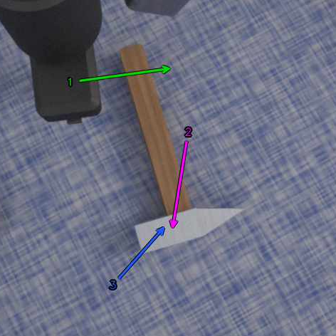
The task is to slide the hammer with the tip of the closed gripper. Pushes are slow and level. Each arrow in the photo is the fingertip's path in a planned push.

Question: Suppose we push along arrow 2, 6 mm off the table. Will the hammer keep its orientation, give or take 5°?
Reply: No
